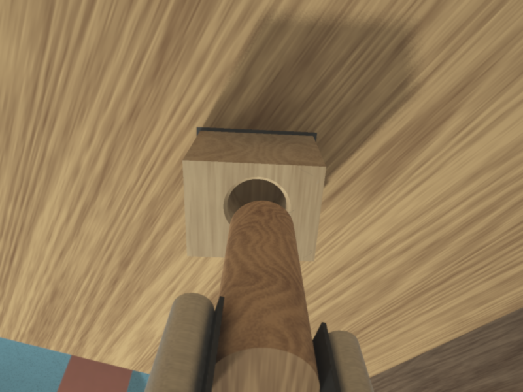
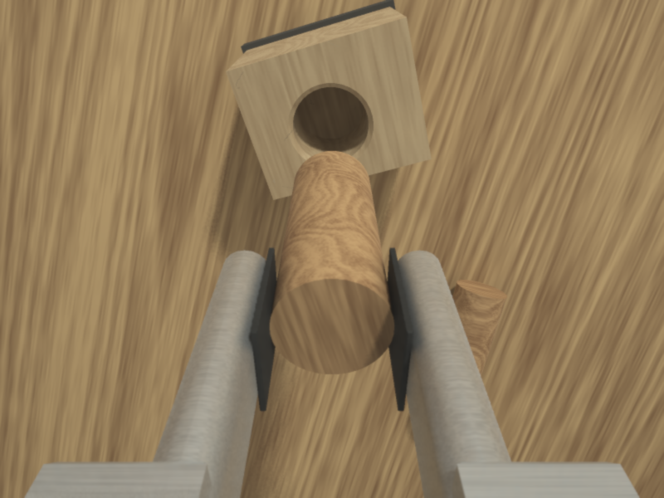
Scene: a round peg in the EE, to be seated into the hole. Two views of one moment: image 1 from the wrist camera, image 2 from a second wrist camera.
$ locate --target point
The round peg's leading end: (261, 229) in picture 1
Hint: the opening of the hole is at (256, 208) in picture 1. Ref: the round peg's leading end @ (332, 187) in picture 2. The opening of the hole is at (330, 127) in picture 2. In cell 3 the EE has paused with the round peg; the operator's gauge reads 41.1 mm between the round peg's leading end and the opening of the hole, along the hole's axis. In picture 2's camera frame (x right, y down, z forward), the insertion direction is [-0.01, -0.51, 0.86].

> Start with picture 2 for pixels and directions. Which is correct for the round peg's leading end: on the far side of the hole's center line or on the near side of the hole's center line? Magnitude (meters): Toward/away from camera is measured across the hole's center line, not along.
0.0106 m to the far side
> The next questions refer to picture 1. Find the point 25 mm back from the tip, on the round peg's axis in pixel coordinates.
(261, 262)
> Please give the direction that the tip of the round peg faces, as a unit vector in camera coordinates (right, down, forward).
[0.00, -0.42, 0.91]
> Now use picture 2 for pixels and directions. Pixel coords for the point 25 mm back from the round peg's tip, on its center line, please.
(332, 219)
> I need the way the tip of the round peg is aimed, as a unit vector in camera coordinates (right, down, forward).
[0.00, -0.52, 0.85]
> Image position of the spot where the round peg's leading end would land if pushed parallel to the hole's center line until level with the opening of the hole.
(331, 150)
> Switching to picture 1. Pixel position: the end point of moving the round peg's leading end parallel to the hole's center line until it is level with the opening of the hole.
(262, 191)
